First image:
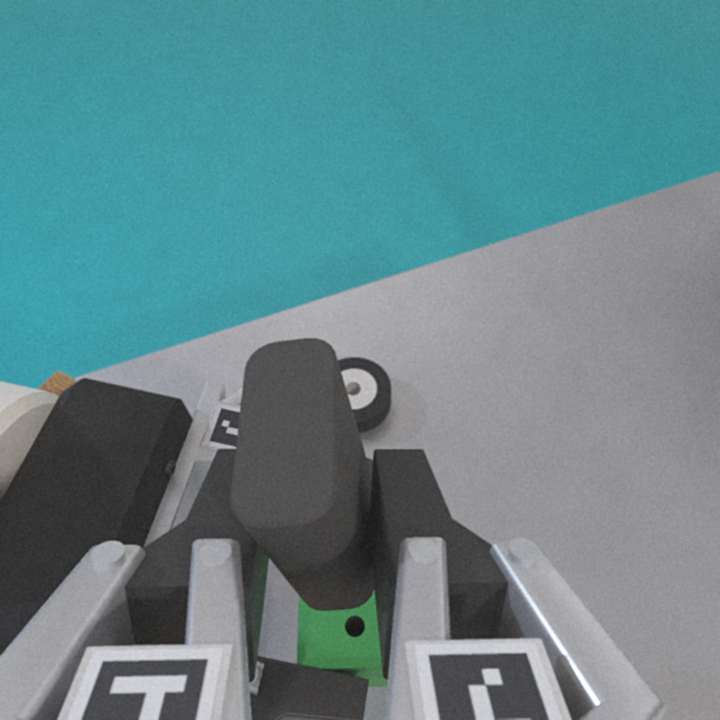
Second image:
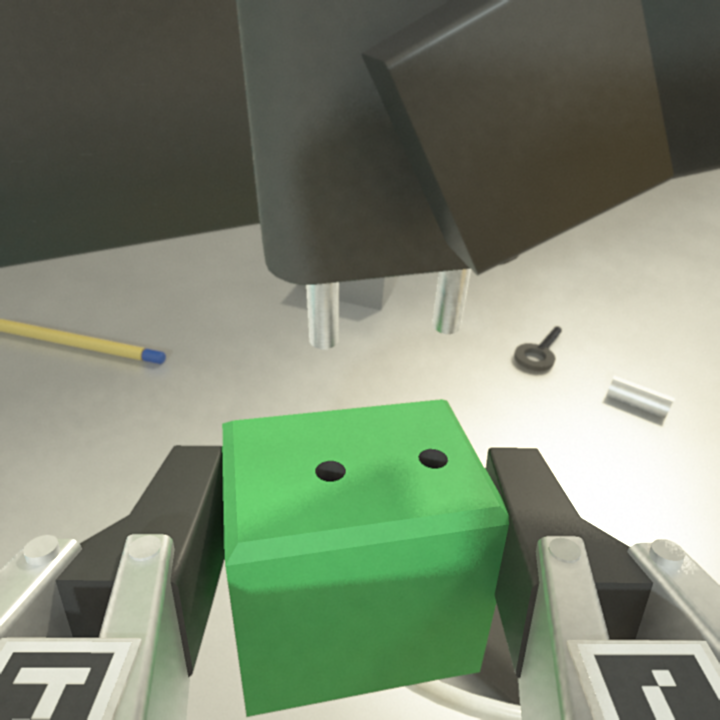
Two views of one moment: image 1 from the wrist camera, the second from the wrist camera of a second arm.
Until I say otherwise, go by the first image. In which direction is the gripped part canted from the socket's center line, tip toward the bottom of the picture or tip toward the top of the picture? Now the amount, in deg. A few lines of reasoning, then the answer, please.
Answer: Tip at [349, 553]
50 mm back along its center line: [302, 455]
If it were straight, that would be at [353, 464]
The difference has a component of 10.9 px toward the top of the picture
At about 5.35 px/mm, that's 10.9 / 5.35 = 2.0 mm
Its back end leans asin(2.0 / 50) = 2° that way, so its tip points toward the bottom of the picture
Answer: 2 degrees down
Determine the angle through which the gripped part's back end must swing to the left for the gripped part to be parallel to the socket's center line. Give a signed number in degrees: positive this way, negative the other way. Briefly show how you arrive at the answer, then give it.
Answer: Tip at [349, 553]
50 mm back along its center line: [302, 455]
If it were straight, that would be at [353, 464]
The difference has a component of 51.2 px to the left
At about 5.84 px/mm, that's 51.2 / 5.84 = 8.8 mm
Its back end leans asin(8.8 / 50) = 10° that way, so its tip points to the right
Answer: -10
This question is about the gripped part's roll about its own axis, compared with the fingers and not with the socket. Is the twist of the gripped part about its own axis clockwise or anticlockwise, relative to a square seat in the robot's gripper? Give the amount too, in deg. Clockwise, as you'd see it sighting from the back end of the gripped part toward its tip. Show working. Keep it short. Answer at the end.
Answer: Across its tip, its midline runs from [340, 554] to [357, 553]
Square in the fingers, that would run from [340, 554] to [357, 553]
So it's rolled about 0°
Answer: 0 degrees
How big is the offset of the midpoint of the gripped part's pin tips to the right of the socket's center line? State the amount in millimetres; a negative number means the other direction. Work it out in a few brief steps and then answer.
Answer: Tip at [349, 553], socket at [354, 589]
Gap along the axis ≈ 28.0 mm
Pushed straight in, it lands at [347, 584]
Its miss has a component of 6.4 px to the left
Scale that way ≈ 3.61 px/mm
Offset = 6.4 / 3.61 = 1.8 mm
Answer: -1.8
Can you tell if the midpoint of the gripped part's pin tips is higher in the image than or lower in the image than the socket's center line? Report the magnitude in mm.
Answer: 1.2 mm higher
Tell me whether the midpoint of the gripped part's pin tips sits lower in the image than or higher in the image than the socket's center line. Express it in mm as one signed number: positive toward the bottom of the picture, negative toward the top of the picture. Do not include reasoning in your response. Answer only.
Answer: -1.2
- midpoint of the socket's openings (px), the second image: [382, 464]
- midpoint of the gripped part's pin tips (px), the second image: [386, 334]
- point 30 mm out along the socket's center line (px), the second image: [392, 317]
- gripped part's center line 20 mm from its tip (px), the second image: [393, 216]
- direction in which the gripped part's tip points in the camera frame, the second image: [-0.02, 0.73, 0.68]
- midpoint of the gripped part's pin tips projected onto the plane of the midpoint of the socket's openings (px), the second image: [377, 472]
